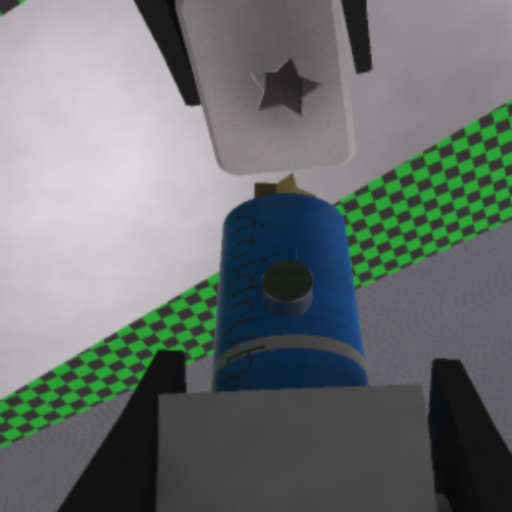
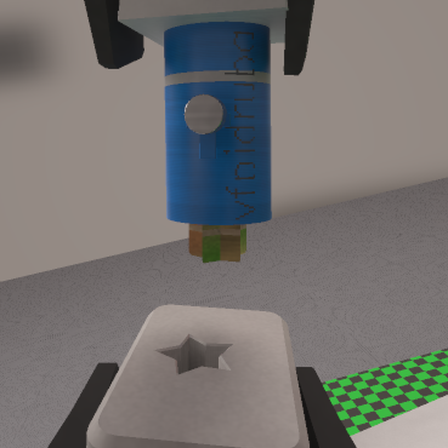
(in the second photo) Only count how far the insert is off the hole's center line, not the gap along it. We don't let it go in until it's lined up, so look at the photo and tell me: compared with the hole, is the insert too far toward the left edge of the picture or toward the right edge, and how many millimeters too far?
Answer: Toward the right edge, 3.0 mm
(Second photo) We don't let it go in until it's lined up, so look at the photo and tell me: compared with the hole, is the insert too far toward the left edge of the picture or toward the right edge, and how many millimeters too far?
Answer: Toward the right edge, 3.0 mm
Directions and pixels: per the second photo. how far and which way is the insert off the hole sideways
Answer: 3.0 mm right
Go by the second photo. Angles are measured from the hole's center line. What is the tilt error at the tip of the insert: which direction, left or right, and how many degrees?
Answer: Right, 3°
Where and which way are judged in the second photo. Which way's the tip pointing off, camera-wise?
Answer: Toward the camera.
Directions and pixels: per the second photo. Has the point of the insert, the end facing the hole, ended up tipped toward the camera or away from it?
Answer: Toward the camera
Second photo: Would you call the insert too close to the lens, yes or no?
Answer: No
